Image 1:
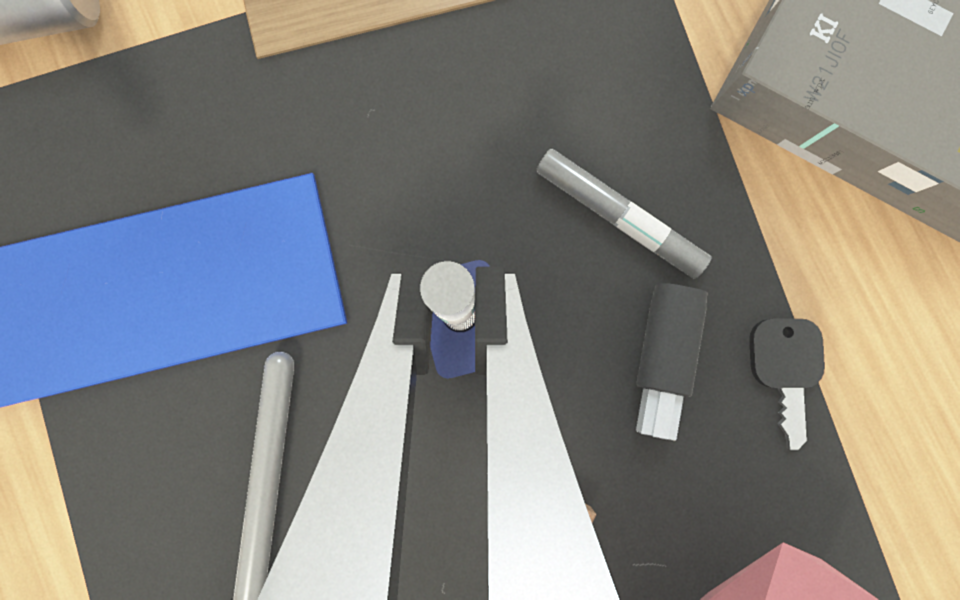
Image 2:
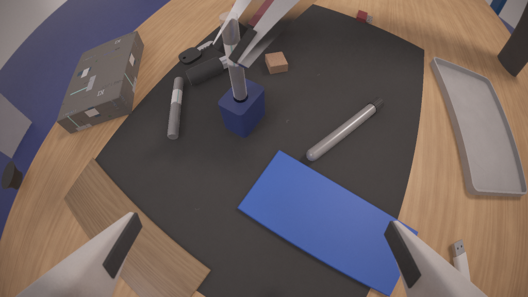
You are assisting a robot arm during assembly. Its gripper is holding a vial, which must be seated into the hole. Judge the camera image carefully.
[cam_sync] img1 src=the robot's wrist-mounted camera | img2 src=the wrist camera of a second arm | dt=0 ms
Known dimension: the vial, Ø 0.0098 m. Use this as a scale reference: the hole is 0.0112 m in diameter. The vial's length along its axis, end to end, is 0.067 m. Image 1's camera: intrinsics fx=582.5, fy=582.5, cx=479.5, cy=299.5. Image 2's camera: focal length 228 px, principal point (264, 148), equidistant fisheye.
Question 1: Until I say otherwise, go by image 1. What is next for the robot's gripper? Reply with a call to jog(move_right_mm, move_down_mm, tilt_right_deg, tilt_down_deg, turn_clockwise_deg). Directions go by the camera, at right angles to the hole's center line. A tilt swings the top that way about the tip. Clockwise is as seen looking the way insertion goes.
jog(0.0, 0.0, 0, 0, 0)
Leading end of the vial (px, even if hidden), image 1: (459, 313)
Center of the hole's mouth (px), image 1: (460, 314)
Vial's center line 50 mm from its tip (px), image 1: (451, 297)
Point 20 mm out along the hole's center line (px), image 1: (457, 308)
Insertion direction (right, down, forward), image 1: [0.00, 0.09, 1.00]
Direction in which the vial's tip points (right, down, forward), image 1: [0.00, 0.09, 1.00]
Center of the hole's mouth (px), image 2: (240, 97)
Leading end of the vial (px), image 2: (240, 95)
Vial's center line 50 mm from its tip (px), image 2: (231, 40)
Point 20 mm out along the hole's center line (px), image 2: (237, 78)
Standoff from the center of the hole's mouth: 0.0018 m
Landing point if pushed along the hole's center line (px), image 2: (240, 97)
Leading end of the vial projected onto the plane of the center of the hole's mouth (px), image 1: (460, 314)
